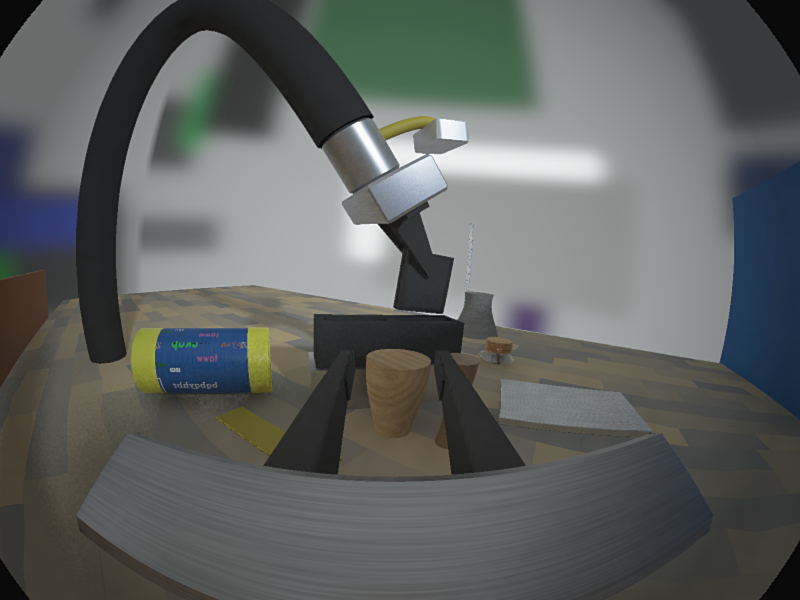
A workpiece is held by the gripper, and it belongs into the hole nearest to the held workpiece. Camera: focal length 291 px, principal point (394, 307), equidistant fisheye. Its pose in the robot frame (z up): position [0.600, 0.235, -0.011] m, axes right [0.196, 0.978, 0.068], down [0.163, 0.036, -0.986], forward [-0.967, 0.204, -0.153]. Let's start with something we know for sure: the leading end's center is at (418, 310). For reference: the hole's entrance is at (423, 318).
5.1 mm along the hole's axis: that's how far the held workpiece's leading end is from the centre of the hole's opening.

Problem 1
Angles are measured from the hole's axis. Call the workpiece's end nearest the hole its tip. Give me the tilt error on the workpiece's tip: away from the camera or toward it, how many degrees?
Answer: Away from the camera, 2°

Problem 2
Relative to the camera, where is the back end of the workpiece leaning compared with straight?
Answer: Toward the camera

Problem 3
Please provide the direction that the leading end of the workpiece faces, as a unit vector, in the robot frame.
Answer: [-0.06, -0.09, -0.99]

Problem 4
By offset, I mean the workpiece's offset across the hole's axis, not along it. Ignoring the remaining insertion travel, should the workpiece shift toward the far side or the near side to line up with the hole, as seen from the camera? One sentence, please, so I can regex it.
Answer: It should shift toward the near side.

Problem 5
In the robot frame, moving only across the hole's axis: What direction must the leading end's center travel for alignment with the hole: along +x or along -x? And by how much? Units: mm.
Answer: Can't tell exactly from this view: probably between 11.0 mm +x and 23.0 mm +x. A closer look or another angle would help.

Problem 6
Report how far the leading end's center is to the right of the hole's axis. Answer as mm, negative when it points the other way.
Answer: -6.0

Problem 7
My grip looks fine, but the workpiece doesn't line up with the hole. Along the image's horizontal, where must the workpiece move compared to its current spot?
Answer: To the right of it.

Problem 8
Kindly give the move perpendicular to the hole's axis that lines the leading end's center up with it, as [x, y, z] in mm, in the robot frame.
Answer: [20.2, 0.0, 0.0]

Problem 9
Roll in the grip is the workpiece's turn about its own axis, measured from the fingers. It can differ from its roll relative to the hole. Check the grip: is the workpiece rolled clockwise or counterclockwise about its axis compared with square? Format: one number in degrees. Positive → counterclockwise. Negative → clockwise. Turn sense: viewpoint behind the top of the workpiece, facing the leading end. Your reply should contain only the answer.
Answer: 0

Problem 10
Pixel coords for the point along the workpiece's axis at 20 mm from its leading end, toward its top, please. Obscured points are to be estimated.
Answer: (422, 292)

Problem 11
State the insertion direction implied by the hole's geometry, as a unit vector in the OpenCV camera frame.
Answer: [-0.07, 0.99, 0.15]

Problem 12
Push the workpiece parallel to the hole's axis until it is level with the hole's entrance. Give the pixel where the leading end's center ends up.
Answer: (418, 315)
